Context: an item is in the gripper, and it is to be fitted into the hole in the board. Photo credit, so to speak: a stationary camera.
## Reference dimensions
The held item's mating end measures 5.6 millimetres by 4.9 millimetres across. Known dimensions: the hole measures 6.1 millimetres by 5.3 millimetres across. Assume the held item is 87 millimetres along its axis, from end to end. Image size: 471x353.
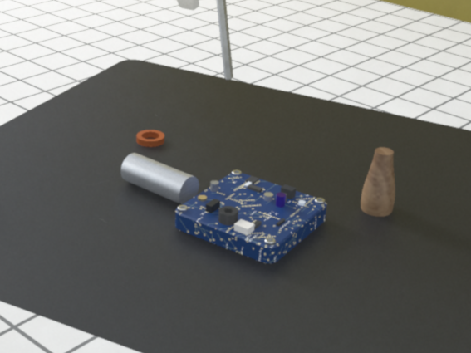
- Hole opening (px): (228, 210)
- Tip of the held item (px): (228, 77)
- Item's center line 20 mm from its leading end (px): (225, 48)
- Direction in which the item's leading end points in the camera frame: [0.10, 0.83, 0.55]
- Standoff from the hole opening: 89.5 mm
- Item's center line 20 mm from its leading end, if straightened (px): (230, 46)
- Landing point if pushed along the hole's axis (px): (222, 205)
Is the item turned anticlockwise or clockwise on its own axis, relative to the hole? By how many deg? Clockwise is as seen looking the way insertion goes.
Can't tell exactly from this view: probably between 38.0 degrees clockwise and 13.0 degrees anticlockwise. A closer look or another angle would help.
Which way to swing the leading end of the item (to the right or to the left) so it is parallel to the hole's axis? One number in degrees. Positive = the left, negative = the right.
7.5
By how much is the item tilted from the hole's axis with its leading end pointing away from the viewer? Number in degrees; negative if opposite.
7.6
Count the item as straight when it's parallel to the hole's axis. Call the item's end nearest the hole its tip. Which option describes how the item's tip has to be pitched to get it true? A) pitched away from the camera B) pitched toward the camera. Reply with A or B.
B
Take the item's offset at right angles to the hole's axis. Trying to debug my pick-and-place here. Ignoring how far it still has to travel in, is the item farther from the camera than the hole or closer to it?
Farther
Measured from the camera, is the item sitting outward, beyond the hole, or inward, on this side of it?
Outward
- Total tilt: 10.7 degrees
